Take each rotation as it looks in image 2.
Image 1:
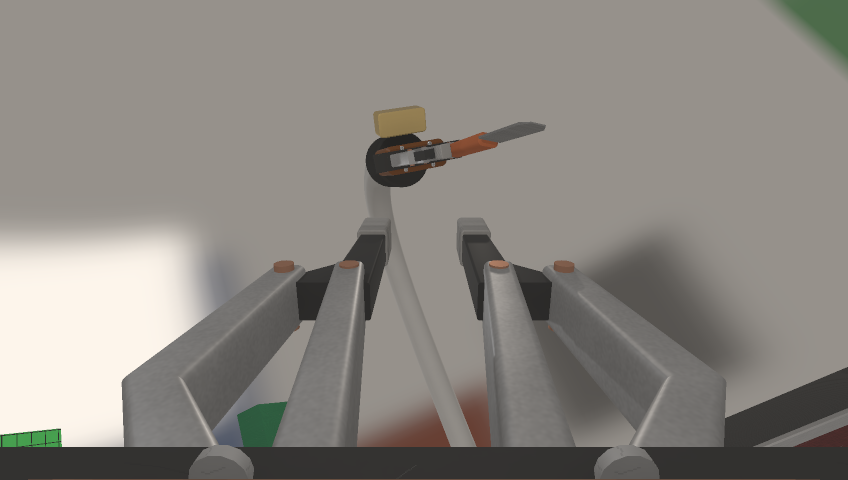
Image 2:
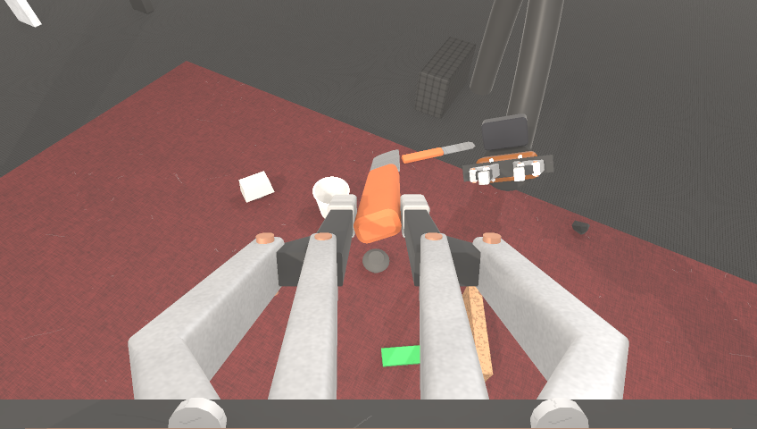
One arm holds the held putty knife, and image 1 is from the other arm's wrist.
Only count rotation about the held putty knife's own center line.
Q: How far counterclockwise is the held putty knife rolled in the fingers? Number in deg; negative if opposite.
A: +20
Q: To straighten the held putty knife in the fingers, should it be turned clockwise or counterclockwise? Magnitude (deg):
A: 20° clockwise
